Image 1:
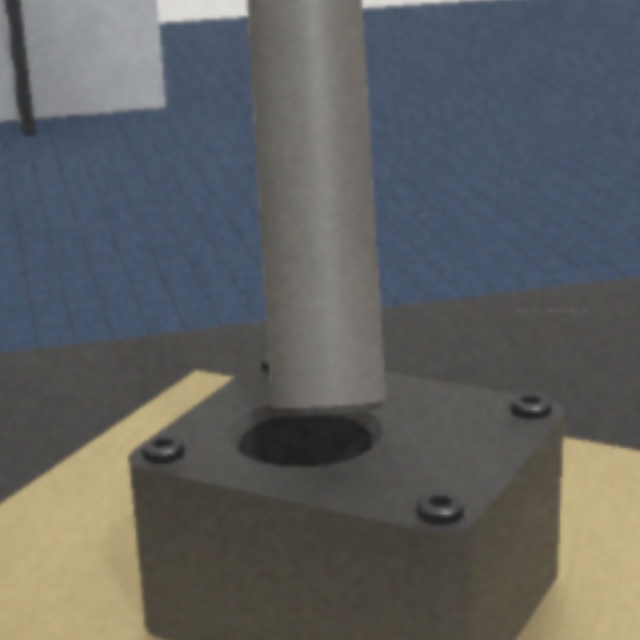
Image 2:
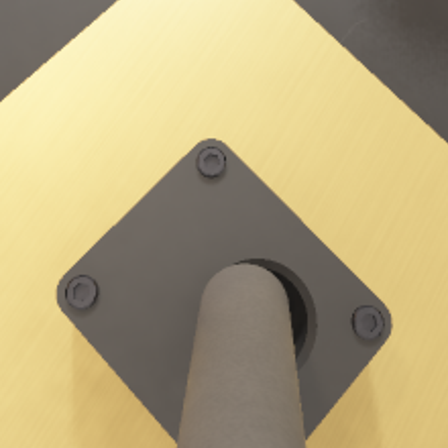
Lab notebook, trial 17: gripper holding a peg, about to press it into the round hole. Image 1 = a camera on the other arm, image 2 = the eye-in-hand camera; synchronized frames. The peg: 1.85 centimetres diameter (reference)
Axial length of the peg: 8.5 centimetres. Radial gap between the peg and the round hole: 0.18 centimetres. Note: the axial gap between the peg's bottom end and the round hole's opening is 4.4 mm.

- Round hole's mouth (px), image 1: (305, 431)
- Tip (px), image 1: (329, 411)
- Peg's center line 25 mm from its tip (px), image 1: (319, 256)
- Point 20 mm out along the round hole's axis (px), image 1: (300, 317)
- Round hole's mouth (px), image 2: (258, 321)
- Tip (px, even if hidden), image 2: (244, 305)
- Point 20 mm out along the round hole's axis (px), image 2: (267, 324)
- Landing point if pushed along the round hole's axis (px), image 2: (242, 305)
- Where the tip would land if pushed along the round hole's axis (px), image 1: (329, 436)
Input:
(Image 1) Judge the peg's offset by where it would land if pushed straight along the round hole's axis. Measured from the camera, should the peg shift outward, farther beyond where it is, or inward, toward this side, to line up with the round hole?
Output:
Outward
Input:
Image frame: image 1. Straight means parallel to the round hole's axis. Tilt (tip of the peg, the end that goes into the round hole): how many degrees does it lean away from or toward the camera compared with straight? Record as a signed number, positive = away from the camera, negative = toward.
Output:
-22°
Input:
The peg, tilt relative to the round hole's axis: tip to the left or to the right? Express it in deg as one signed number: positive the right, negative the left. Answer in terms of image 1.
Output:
1
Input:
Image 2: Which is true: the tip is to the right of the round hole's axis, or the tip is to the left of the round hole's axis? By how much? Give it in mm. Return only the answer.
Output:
Left, 3.2 mm
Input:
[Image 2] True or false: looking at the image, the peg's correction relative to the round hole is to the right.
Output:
True
